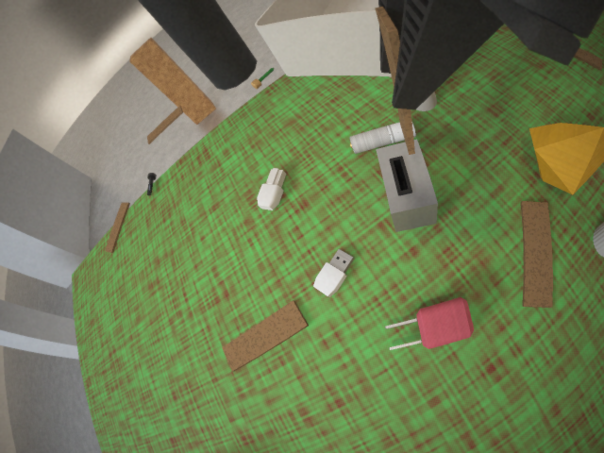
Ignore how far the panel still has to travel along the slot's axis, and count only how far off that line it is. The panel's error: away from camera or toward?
Away from the camera.
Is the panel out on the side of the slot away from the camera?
Yes
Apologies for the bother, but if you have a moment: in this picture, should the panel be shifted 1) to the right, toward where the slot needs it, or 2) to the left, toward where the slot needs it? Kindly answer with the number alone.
2
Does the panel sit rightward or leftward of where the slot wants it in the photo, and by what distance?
Rightward, 7 mm
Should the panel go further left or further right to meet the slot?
left
